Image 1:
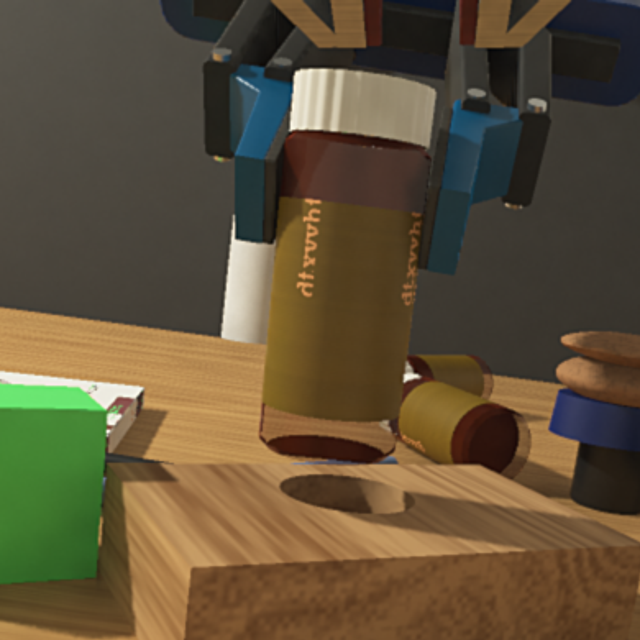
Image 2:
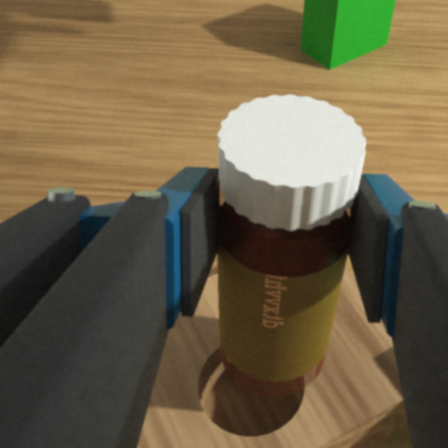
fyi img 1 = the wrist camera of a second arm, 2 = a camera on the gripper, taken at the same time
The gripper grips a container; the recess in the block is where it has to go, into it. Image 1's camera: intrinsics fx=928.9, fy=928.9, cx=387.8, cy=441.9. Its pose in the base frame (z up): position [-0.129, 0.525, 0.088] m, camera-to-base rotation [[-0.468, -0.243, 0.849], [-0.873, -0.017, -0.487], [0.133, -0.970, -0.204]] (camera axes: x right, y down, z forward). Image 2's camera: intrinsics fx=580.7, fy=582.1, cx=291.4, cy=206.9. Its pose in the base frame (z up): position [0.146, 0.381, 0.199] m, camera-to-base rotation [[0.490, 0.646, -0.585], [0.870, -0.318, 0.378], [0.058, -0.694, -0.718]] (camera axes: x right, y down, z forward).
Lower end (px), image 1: [326, 449]
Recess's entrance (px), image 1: [347, 492]
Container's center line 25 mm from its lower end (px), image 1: [337, 345]
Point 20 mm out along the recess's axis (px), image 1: [357, 413]
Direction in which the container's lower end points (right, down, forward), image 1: [-0.12, 0.97, 0.22]
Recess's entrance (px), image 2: [251, 383]
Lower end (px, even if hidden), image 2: [272, 350]
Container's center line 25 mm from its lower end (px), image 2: [277, 302]
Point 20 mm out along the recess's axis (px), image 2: [252, 350]
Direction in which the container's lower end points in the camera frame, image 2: [-0.07, 0.71, 0.70]
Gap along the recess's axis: 11.4 mm
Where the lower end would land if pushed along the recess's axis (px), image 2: [271, 368]
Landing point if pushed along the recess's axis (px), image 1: [320, 495]

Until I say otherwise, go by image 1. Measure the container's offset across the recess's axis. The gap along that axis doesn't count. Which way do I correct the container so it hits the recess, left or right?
right

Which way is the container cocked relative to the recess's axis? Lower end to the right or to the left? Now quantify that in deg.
1 deg right

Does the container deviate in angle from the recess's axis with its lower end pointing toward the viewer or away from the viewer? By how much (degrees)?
1 deg away

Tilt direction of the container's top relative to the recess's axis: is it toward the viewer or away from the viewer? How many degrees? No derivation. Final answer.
1 deg toward

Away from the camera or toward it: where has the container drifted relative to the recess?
Toward it
